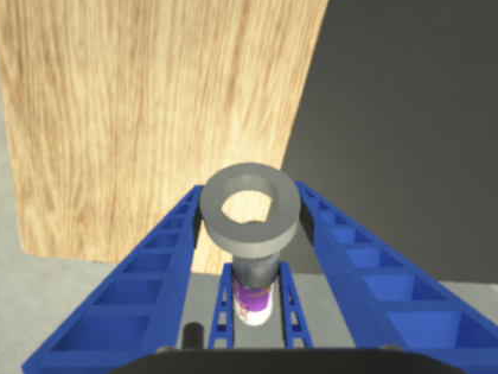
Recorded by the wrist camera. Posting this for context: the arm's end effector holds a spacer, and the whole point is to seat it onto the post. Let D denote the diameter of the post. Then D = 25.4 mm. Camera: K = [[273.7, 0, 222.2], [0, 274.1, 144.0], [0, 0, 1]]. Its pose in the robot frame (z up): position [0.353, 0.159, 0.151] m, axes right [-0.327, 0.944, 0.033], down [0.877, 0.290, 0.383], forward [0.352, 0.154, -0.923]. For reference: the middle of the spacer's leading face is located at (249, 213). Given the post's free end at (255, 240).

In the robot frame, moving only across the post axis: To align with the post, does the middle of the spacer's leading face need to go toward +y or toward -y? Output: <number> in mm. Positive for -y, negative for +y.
-3

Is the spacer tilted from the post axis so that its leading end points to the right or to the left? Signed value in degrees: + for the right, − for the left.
1

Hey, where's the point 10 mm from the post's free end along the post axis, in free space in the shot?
(256, 230)

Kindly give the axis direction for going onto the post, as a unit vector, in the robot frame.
[0.85, 0.38, -0.36]

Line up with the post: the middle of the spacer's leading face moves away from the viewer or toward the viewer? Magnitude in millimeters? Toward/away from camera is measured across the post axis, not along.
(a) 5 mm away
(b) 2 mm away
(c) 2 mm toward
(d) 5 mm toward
d

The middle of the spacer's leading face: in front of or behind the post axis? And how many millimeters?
Behind, 5 mm

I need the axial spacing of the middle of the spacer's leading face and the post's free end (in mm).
17 mm

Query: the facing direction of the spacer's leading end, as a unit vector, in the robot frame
[0.87, 0.39, -0.31]

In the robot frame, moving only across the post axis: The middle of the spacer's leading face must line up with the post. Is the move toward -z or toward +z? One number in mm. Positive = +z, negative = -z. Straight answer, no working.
5

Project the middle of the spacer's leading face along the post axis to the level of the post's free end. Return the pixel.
(249, 231)

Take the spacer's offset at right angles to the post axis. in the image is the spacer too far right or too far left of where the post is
too far left

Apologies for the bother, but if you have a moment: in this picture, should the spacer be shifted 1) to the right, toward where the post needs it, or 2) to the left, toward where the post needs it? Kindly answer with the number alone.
1

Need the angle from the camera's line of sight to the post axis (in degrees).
27°

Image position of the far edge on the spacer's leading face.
(250, 178)

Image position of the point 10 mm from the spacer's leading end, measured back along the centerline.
(249, 199)

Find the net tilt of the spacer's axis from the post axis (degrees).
3°
